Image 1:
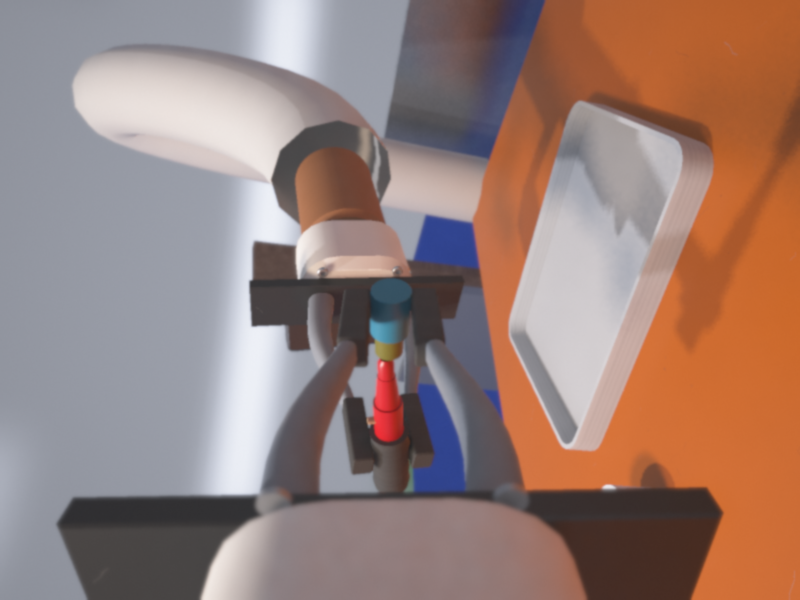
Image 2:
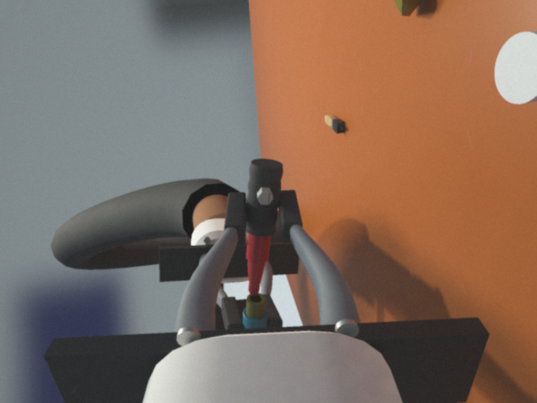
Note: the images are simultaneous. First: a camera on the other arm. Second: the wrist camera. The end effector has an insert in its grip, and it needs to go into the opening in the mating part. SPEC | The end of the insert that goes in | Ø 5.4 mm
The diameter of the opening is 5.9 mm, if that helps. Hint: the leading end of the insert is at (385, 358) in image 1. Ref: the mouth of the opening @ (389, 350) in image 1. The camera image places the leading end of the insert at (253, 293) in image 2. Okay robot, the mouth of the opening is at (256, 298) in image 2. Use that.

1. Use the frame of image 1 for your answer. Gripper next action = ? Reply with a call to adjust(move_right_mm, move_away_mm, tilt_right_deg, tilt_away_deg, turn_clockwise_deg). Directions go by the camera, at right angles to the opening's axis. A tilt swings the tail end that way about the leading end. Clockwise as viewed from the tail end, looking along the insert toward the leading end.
adjust(1.0, 1.7, -4, 2, 0)
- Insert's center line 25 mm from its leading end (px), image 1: (388, 412)
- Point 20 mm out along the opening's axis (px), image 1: (387, 393)
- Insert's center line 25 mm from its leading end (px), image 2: (258, 247)
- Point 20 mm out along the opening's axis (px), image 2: (257, 263)
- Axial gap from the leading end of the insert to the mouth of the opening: 1.8 mm
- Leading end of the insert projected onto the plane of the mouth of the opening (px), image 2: (253, 296)
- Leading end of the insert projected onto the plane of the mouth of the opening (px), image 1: (385, 354)
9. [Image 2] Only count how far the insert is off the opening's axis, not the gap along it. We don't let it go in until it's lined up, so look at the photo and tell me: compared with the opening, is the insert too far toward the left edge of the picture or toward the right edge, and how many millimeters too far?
Toward the left edge, 1.3 mm
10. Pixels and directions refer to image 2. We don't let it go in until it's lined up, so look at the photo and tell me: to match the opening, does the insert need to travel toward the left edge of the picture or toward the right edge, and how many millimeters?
Toward the right edge, 1.3 mm
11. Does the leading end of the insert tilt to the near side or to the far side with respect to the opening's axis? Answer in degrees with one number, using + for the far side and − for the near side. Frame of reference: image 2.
-3
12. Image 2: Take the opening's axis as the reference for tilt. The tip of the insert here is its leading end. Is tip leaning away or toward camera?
toward
